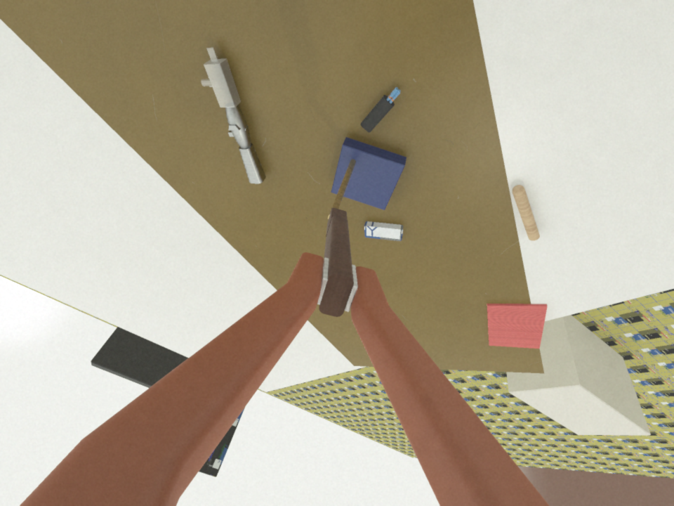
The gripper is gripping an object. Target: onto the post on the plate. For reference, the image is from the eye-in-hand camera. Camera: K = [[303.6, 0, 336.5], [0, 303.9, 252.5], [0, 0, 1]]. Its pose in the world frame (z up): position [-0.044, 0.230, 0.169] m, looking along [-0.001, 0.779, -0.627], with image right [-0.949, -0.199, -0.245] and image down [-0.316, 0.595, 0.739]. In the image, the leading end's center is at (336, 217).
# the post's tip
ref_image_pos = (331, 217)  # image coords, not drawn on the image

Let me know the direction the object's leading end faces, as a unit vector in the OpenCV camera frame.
[0.00, -0.40, 0.92]
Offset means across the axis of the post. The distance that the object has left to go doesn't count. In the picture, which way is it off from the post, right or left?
right
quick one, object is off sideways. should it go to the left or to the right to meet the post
to the left
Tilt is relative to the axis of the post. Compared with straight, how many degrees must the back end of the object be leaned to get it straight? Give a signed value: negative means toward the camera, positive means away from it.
+29°
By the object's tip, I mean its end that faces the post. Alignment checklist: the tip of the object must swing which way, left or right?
right
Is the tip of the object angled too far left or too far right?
Too far left
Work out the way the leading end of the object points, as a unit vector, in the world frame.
[0.12, 0.47, -0.87]
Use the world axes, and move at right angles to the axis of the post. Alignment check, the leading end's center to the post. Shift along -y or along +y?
+y
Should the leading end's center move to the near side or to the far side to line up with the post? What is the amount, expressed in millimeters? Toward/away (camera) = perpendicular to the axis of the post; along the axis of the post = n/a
far side, 4.5 mm
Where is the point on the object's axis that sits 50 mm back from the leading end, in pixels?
(336, 253)
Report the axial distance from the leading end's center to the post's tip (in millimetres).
2.8 mm
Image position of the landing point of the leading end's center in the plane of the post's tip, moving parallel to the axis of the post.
(338, 214)
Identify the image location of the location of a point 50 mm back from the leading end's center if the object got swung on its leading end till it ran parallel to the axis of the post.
(310, 289)
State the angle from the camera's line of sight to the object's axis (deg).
17°
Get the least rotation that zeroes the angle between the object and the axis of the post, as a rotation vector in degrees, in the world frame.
[-28, 7, 0]
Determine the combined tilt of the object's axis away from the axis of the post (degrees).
29°
